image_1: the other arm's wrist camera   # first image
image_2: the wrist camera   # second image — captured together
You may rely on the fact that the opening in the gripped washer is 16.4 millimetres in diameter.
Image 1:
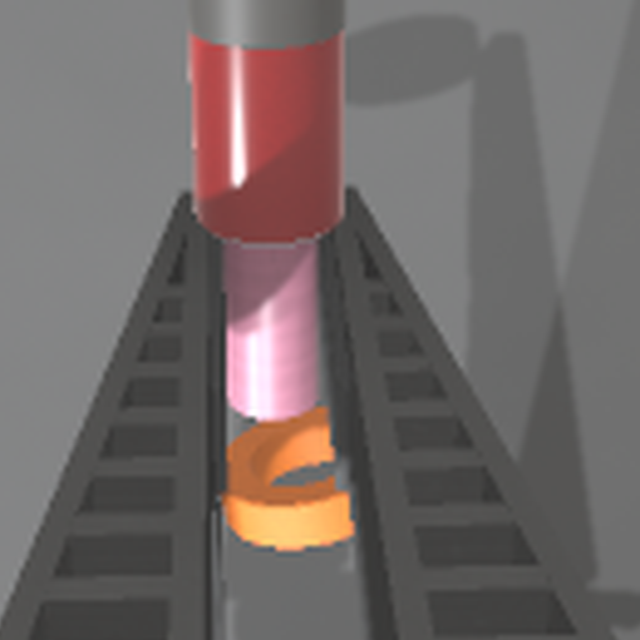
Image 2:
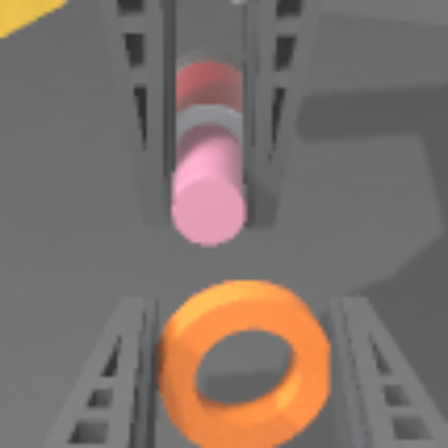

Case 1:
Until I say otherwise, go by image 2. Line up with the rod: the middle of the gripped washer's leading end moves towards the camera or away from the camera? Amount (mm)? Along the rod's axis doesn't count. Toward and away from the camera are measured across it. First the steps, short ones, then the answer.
Image 2: leading end at (239, 357), rod at (208, 211)
Image 1: leading end at (305, 454), rod at (272, 395)
Let g be the gap along the axis, d the offset away from image 2's camera, and s the offset to the right in image 2
s ≈ 4.3 mm
In image 2 it looks 22.4 mm out along the axis: 0.4 g + 0.91 d - 0.02 s = 22.4
In image 1 it looks 8.3 mm out along the axis: 0.86 g - 0.5 d = 8.3
Solving: g = 19.1 mm, d = 16.3 mm
=> Towards, 16.3 mm
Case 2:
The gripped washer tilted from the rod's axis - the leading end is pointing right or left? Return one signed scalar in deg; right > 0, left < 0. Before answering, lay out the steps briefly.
Leading end at (239, 357)
10 mm back along its center line: (253, 389)
If it were straight, that would be at (240, 391)
The difference has a component of 12.5 px right
At about 6.76 px/mm, that's 12.5 / 6.76 = 1.8 mm
Its back end leans asin(1.8 / 10) = 10° that way, so its leading end points left
=> -10
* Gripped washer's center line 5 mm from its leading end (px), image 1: (311, 483)
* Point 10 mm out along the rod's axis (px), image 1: (274, 462)
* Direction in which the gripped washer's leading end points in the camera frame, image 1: [-0.20, -0.91, -0.36]
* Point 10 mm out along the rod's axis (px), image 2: (208, 238)
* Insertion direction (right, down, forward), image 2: [-0.02, -0.47, 0.88]
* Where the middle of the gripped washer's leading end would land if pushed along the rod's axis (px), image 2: (237, 301)
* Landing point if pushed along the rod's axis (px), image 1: (304, 335)
